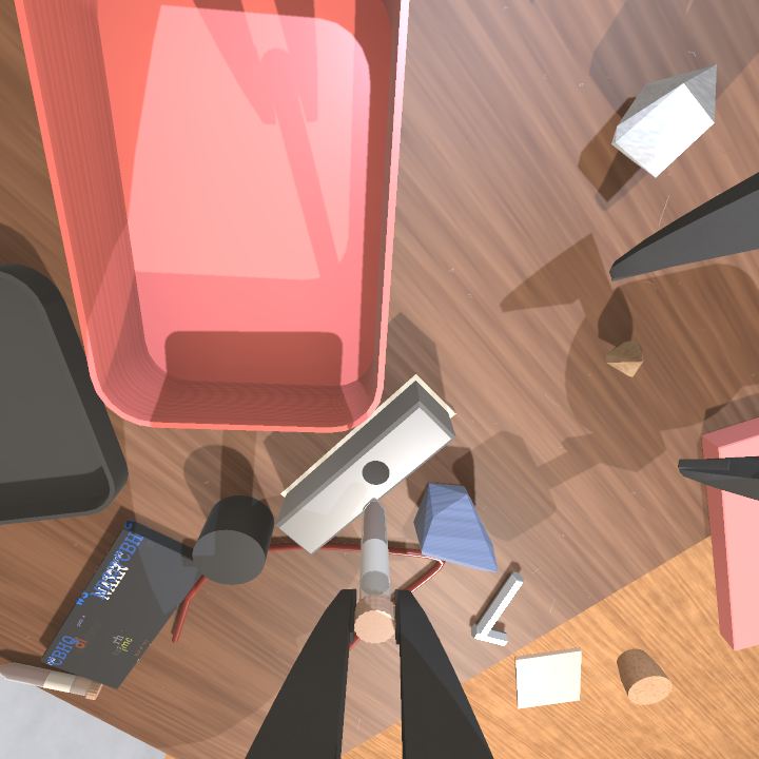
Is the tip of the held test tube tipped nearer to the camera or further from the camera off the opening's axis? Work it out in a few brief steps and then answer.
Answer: Tip at (374,500)
50 mm back along its center line: (374,589)
If it were straight, that would be at (369,594)
The difference has a component of 5.4 px nearer to the camera
At about 2.54 px/mm, that's 5.4 / 2.54 = 2.1 mm
Its back end leans asin(2.1 / 50) = 2° that way, so its tip points further from the camera
Answer: Further

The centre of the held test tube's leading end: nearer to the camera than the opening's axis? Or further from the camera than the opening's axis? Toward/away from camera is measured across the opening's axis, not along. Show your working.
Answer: Tip at (374,500), opening at (375,472)
Gap along the axis ≈ 29.2 mm
Pushed straight in, it lands at (375,464)
Its miss has a component of 8.5 px nearer to the camera
Scale that way ≈ 1.84 px/mm
Offset = 8.5 / 1.84 = 4.6 mm
Answer: Nearer
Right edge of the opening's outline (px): (389,473)
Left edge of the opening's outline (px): (362,472)
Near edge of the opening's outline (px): (376,460)
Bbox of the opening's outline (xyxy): [362, 460, 389, 484]
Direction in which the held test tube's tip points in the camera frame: [-0.02, -0.29, 0.96]
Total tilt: 3 degrees
